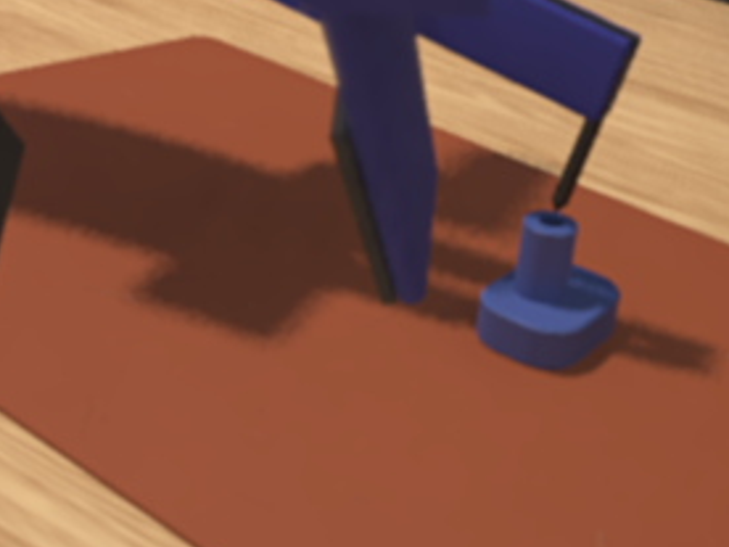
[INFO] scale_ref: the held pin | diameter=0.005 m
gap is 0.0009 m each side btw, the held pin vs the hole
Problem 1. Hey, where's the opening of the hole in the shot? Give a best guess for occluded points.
(551, 221)
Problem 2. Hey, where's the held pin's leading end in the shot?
(555, 210)
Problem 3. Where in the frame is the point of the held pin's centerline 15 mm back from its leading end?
(577, 160)
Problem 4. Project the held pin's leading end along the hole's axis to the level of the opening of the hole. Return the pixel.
(554, 218)
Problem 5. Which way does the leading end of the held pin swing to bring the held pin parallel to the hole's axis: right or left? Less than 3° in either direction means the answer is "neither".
right
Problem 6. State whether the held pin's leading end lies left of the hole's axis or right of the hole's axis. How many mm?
0.6 mm right
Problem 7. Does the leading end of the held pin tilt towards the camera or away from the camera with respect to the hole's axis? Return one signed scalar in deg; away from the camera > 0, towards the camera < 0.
-3
